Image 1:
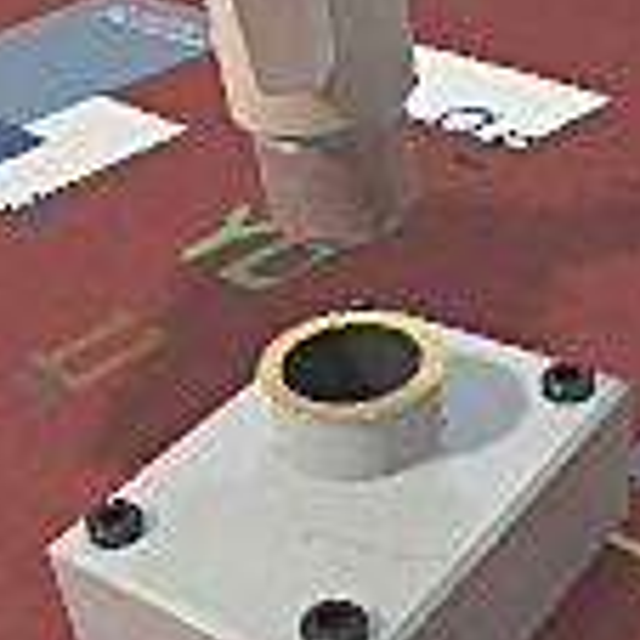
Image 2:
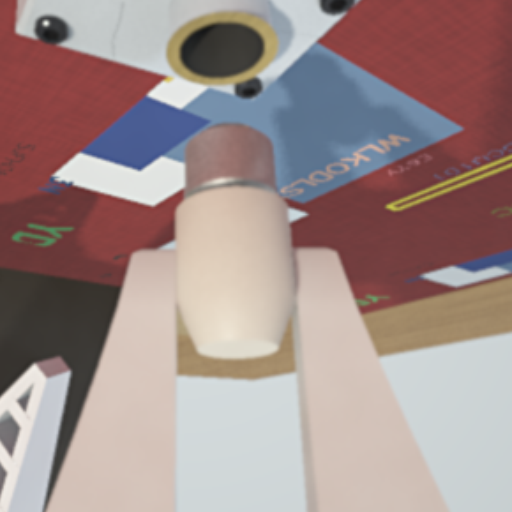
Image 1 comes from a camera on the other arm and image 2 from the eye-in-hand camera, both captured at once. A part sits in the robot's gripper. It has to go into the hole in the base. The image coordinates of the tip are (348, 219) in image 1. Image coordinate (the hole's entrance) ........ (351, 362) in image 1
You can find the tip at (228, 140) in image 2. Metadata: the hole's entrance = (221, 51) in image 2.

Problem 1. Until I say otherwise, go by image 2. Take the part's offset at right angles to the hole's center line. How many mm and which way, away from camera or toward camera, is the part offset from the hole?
1 mm away from the camera.

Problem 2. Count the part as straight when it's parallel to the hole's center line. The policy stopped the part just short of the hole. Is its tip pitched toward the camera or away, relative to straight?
Its tip is pitched away from the camera.

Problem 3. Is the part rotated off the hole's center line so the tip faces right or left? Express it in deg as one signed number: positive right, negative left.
2

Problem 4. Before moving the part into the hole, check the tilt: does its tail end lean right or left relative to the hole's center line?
left
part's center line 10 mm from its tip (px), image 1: (331, 129)
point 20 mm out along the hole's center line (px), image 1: (330, 195)
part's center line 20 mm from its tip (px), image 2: (233, 248)
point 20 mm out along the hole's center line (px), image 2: (230, 150)
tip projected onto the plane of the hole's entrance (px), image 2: (221, 57)
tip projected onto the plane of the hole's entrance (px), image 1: (365, 362)
